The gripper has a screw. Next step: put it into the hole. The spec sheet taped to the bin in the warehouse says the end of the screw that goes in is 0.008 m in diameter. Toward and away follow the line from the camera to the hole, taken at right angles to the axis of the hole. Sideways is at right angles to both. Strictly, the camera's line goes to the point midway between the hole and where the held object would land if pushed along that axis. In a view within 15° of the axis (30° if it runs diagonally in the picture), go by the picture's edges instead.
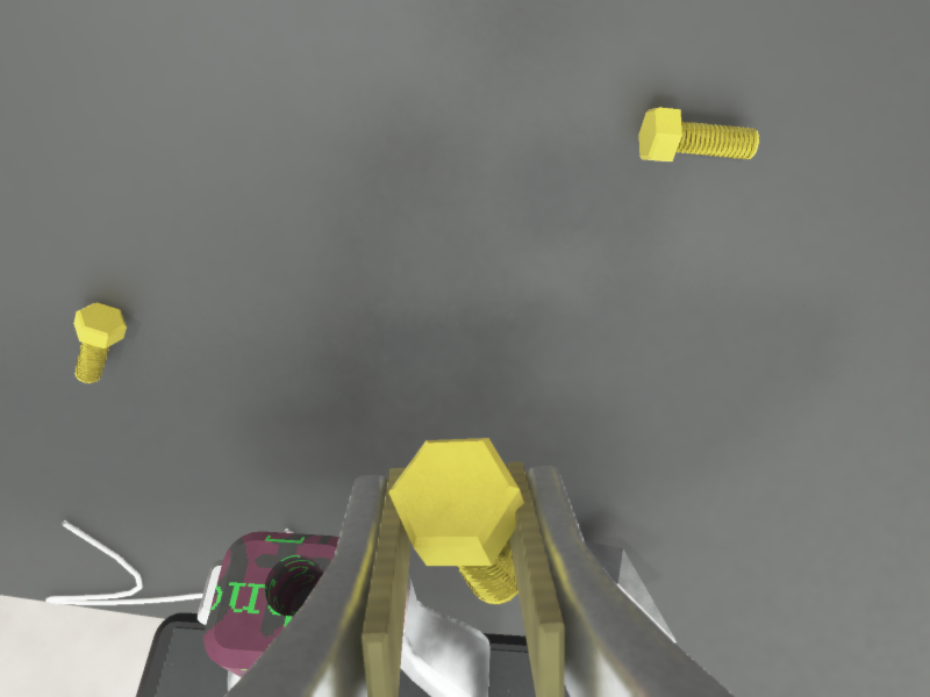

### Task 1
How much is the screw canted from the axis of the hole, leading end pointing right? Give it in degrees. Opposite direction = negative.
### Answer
9

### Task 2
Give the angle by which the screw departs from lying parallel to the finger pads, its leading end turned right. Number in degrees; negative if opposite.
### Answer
11

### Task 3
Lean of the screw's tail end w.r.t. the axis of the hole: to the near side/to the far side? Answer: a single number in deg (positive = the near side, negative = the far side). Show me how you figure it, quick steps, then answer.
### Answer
Leading end at x=496, y=576
20 mm back along its center line: x=467, y=518
If it were straight, that would be at x=501, y=526
The difference has a component of 21.4 px to the far side
At about 8.53 px/mm, that's 21.4 / 8.53 = 2.5 mm
Its tail end leans asin(2.5 / 20) = 7° that way, so its leading end points to the near side
Final answer: -7

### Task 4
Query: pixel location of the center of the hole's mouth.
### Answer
x=294, y=584

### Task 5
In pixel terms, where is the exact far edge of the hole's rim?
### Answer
x=287, y=557

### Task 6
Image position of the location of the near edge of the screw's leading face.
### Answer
x=507, y=601

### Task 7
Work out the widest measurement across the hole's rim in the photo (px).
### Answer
65

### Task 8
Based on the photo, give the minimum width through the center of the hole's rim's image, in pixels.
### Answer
56

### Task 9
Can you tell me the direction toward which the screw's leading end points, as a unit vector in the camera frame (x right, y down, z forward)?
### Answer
[0.21, 0.59, 0.78]

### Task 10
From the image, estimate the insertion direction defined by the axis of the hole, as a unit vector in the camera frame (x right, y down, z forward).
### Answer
[0.01, 0.56, 0.83]

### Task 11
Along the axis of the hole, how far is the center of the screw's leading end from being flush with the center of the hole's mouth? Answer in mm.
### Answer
2.2 mm

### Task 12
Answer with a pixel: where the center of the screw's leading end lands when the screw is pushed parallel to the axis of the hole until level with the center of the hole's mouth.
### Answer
x=496, y=580

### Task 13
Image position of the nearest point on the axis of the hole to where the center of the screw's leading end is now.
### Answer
x=291, y=580

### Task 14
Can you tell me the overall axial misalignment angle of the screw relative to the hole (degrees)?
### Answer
12
